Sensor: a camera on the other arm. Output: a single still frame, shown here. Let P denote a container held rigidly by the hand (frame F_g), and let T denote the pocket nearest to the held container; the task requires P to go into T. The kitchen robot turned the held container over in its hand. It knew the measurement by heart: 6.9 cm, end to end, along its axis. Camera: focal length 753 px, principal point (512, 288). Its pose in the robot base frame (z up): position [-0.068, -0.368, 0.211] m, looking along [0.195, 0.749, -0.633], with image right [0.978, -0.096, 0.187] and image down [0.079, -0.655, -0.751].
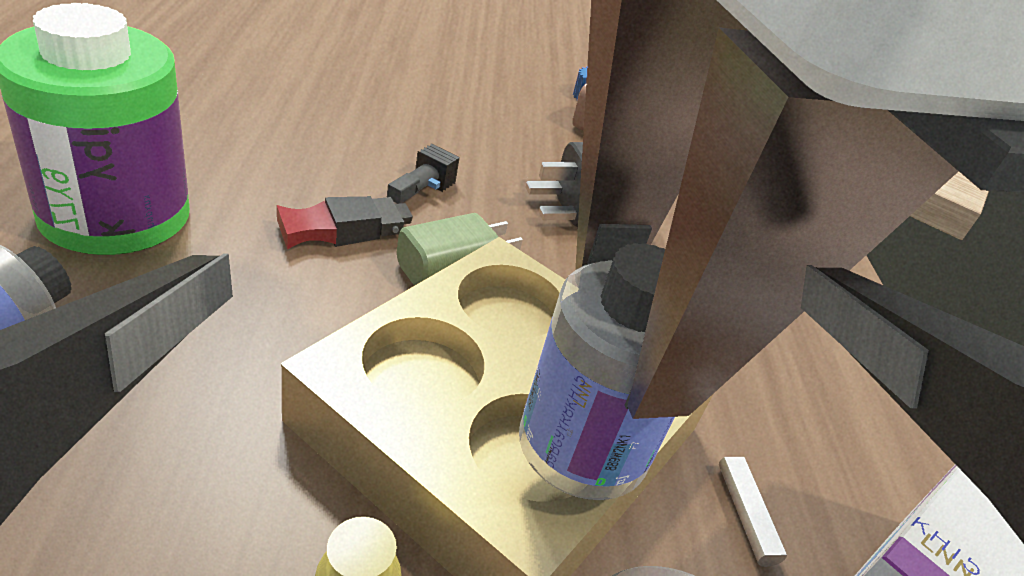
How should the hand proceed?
Move the container 14 mm left and 1 mm to the far side. Then push it straight in.

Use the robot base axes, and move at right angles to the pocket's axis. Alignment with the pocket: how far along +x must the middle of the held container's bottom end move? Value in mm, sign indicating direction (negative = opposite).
-12

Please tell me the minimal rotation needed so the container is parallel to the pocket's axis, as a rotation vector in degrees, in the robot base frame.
[0, 0, 0]

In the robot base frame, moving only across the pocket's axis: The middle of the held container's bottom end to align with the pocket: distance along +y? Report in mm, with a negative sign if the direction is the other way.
7

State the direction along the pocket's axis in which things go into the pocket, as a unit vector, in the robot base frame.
[0.00, 0.00, -1.00]

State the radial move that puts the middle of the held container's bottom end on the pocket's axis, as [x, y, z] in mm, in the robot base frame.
[-12.2, 7.0, 0.0]

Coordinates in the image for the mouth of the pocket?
(534, 444)

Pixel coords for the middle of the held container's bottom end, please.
(583, 446)

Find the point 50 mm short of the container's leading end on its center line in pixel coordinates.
(631, 325)

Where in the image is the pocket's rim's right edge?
(596, 468)

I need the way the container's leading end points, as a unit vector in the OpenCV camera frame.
[-0.19, 0.75, 0.63]

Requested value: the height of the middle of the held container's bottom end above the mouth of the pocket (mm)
9 mm

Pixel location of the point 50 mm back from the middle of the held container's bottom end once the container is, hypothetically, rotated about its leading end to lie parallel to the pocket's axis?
(631, 325)

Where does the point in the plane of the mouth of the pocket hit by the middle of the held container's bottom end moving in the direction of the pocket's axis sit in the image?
(575, 464)

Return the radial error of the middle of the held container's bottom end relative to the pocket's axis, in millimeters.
14 mm

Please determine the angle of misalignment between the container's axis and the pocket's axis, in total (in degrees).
0°
